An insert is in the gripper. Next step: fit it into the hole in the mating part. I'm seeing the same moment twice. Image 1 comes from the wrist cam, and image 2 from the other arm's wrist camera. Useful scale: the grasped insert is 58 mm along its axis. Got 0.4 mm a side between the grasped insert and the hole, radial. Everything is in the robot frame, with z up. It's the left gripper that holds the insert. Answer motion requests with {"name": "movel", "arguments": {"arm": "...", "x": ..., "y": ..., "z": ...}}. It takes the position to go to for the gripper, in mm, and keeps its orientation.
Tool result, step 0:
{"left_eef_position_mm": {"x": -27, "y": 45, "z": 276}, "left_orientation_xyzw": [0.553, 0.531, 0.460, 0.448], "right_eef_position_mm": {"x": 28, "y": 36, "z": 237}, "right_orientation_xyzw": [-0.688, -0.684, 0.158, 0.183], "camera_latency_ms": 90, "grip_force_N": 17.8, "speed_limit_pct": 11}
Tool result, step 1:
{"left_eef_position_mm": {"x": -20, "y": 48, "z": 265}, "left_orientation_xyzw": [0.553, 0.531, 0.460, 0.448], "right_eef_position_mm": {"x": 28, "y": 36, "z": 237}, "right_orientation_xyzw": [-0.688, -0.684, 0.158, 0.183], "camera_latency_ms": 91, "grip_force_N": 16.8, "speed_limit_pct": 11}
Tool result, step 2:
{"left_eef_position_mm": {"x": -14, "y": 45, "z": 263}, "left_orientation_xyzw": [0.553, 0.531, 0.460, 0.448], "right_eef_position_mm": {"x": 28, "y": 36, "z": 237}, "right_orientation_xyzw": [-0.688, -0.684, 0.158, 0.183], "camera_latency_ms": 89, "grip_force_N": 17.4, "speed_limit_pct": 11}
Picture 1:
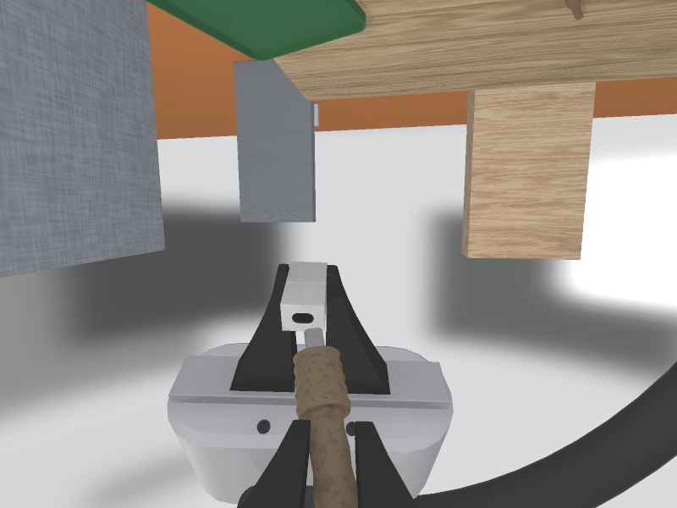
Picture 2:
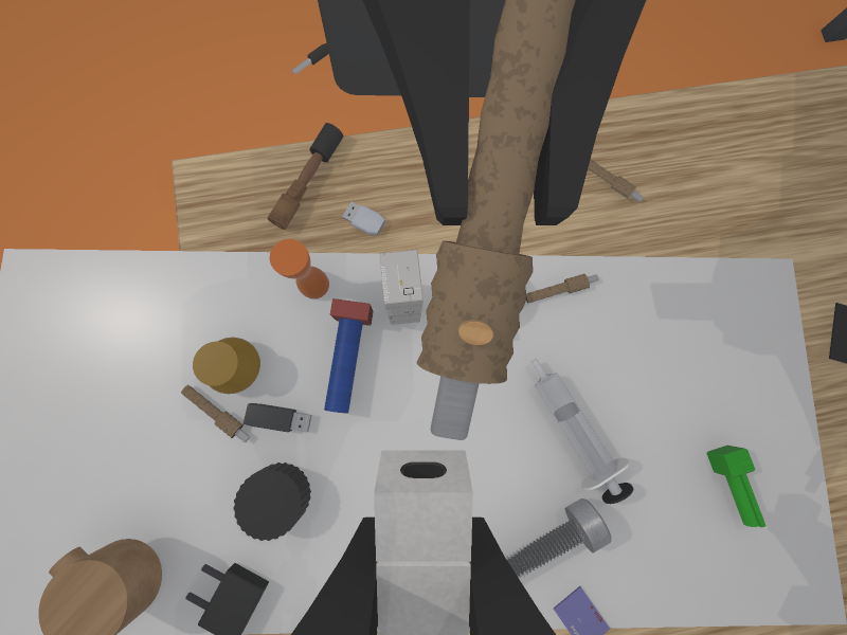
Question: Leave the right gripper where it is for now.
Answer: {"name": "movel", "arguments": {"arm": "right", "x": 28, "y": 36, "z": 237}}
